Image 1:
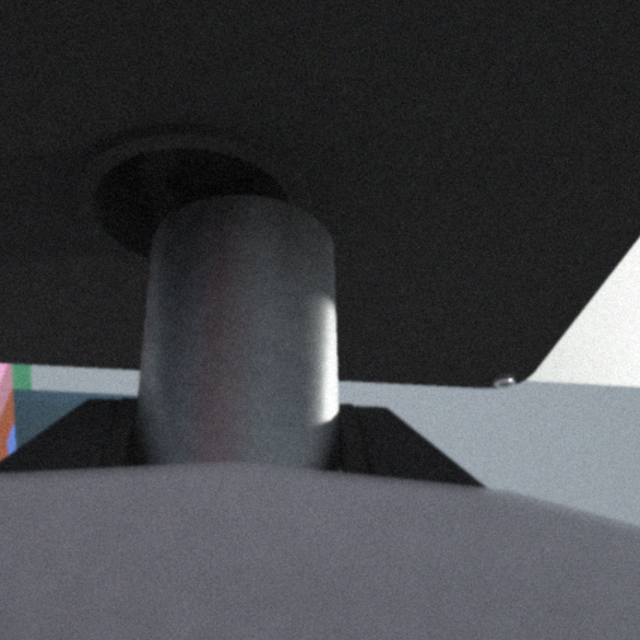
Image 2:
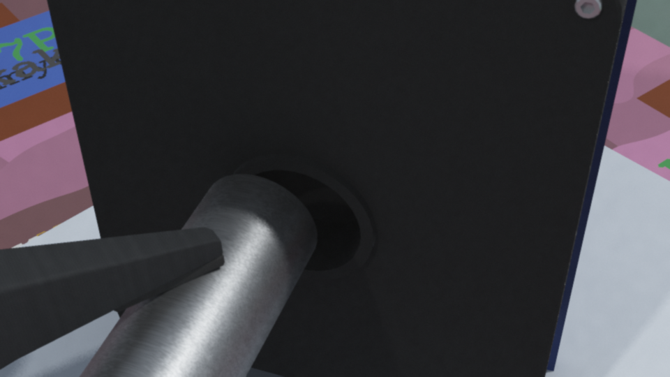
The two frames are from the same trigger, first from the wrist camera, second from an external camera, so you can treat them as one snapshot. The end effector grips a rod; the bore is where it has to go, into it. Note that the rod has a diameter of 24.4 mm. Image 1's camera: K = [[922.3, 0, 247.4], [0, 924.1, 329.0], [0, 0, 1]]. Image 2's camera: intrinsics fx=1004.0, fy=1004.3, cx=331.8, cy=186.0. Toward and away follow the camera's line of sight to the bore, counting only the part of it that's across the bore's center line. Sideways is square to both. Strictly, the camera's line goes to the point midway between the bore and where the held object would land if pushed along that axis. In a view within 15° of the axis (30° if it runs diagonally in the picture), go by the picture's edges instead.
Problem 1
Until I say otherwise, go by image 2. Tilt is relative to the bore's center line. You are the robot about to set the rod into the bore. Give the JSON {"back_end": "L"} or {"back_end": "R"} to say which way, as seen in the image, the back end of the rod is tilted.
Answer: {"back_end": "L"}

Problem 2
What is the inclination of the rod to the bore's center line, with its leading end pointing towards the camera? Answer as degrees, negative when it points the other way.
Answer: 1

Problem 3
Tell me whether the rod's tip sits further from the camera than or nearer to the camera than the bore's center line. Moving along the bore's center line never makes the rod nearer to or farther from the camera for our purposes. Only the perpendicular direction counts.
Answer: Nearer

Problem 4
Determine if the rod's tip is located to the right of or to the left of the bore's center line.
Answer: Left
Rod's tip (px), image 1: (242, 252)
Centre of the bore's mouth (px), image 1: (192, 212)
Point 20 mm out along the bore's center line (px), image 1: (184, 335)
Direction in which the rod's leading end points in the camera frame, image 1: [0.02, -0.86, 0.51]
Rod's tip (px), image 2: (261, 221)
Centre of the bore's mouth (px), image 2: (297, 222)
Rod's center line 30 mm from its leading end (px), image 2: (194, 329)
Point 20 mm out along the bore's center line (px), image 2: (262, 288)
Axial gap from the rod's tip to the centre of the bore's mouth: 9.1 mm
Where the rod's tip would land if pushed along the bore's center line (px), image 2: (277, 192)
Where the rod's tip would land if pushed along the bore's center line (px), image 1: (244, 198)
